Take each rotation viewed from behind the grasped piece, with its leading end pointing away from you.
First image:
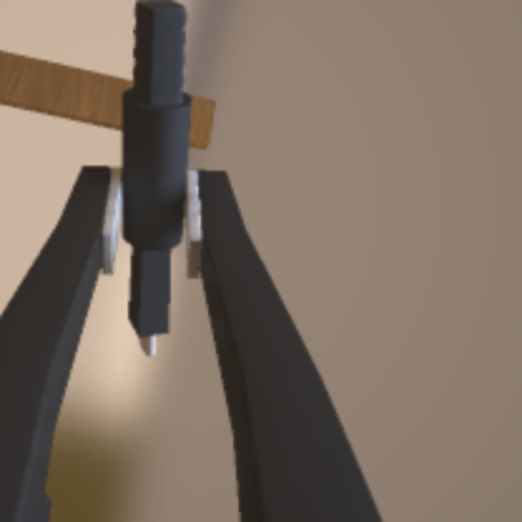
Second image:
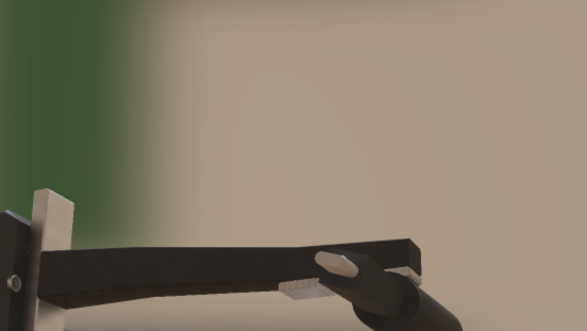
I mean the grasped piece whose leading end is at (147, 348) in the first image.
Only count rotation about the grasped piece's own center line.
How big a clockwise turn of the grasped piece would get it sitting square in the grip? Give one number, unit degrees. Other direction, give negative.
19
